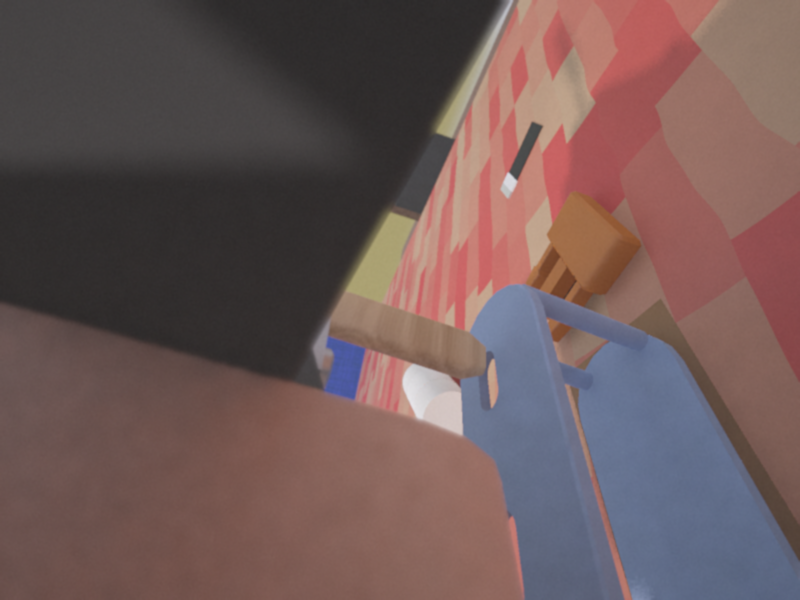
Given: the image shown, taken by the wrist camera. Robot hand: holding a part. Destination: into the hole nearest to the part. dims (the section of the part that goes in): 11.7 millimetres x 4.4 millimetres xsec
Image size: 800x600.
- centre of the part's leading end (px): [483, 360]
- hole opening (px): [487, 379]
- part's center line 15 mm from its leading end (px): [412, 337]
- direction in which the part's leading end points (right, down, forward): [0.95, 0.32, 0.05]
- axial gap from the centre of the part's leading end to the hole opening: 3.1 mm
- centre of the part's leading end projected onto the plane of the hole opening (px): [496, 365]
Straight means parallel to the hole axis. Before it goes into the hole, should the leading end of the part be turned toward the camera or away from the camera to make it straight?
away
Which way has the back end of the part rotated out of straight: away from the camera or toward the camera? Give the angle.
Away from the camera, 9°
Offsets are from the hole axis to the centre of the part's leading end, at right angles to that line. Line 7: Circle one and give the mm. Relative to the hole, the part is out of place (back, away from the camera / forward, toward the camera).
Forward, toward the camera, 2.1 mm
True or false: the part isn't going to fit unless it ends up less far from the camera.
False
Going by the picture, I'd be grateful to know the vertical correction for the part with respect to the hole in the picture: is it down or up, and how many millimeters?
Down, 3.4 mm
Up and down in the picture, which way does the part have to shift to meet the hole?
Down
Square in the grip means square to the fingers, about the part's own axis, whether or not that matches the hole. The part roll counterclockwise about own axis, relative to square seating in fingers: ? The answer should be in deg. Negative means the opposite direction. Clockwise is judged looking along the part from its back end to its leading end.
-1
